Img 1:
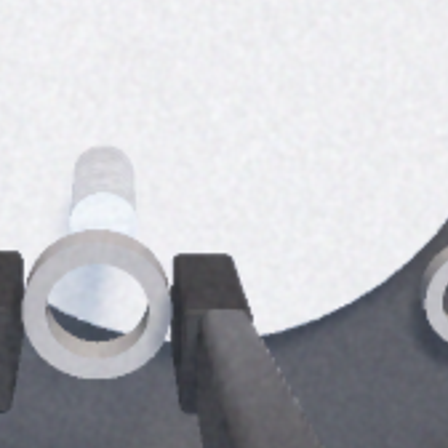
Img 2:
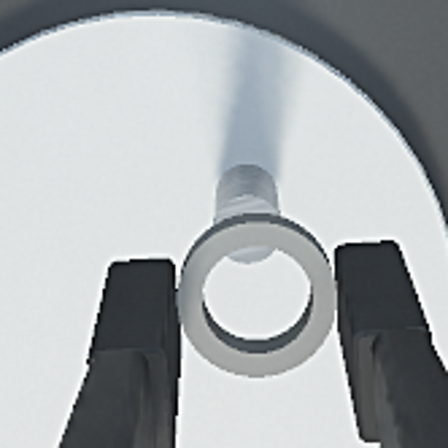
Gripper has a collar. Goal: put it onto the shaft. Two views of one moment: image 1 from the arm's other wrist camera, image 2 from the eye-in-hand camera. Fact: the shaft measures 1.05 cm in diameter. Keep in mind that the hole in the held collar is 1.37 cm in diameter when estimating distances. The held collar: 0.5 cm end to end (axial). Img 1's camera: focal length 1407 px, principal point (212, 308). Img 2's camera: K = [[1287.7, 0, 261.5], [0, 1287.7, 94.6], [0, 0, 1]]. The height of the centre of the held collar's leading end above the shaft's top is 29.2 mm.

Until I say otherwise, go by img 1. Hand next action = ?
It's lined up and straight, so guide it straight on.
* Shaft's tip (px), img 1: (103, 225)
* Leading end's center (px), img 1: (97, 296)
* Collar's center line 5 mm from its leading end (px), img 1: (97, 310)
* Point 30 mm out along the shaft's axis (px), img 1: (103, 301)
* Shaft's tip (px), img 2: (247, 230)
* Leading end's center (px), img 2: (256, 287)
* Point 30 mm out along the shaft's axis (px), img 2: (250, 286)
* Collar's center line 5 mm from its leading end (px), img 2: (257, 299)
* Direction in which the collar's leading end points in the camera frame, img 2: [-0.02, -0.14, 0.99]
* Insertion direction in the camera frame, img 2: [-0.02, -0.13, 0.99]
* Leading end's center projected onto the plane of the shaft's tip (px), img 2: (253, 232)
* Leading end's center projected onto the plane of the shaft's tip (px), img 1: (98, 222)
